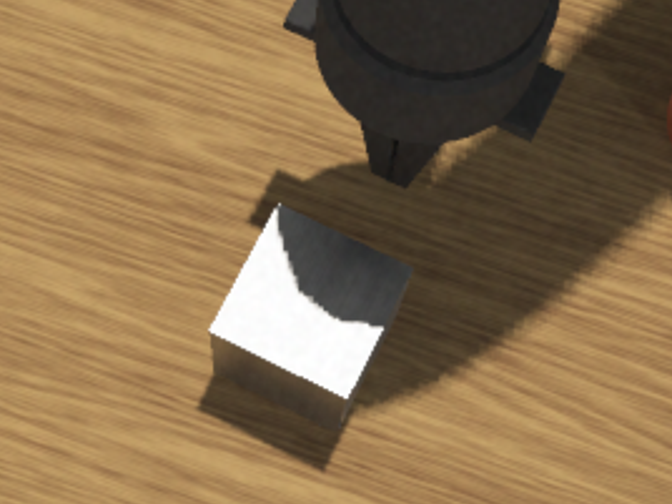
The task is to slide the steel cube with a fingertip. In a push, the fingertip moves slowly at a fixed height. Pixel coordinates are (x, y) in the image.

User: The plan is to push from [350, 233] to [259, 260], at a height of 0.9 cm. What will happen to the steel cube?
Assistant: It slides, and turns counterclockwise by about 25° (seen from above).
